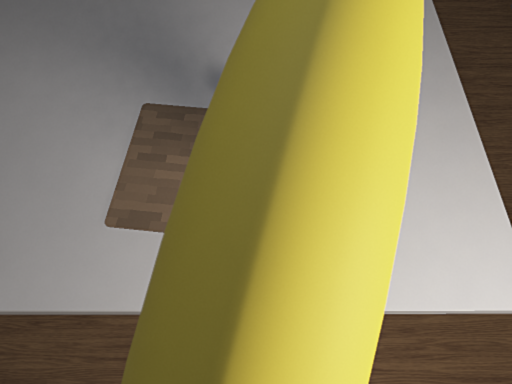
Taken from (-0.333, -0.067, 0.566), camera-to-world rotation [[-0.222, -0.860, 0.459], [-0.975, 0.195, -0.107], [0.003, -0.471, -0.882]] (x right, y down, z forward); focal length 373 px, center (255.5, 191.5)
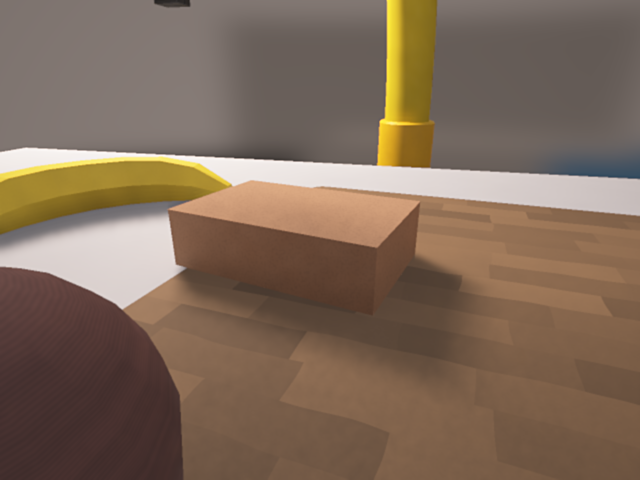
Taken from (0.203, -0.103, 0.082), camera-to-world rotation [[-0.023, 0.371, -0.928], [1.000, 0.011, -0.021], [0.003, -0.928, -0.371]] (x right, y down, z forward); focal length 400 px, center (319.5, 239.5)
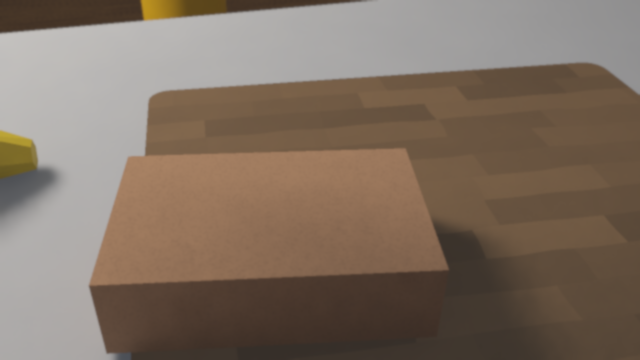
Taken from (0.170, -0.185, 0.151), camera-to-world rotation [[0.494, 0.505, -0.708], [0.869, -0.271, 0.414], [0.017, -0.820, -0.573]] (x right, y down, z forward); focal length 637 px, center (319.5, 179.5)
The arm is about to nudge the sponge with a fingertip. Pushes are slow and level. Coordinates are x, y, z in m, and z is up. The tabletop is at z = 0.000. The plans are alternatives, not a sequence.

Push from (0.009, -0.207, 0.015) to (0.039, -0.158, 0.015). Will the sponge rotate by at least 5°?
Yes.

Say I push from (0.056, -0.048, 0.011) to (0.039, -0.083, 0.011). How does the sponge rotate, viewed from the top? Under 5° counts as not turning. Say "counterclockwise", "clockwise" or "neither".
neither
